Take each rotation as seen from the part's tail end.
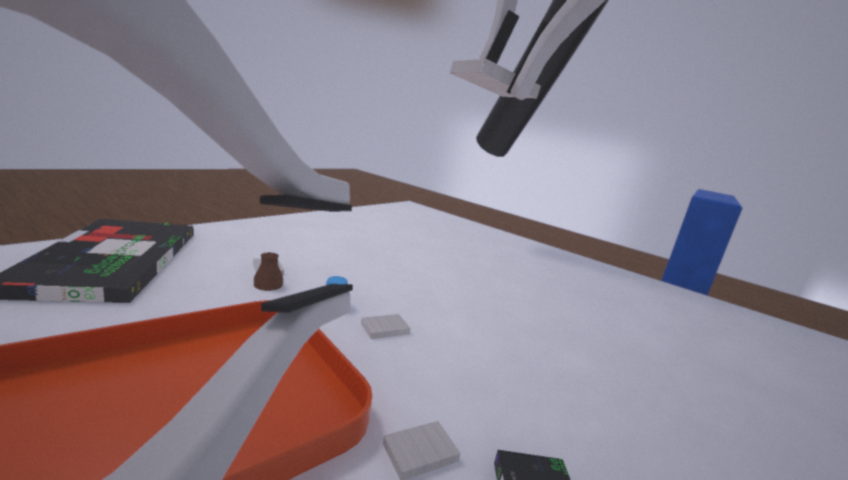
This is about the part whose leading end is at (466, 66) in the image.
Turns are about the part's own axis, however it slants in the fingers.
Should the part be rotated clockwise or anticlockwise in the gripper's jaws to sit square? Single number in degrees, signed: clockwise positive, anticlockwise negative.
-16
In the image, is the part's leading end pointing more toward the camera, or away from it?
toward
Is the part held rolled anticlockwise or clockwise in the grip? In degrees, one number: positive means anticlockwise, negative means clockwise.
-16
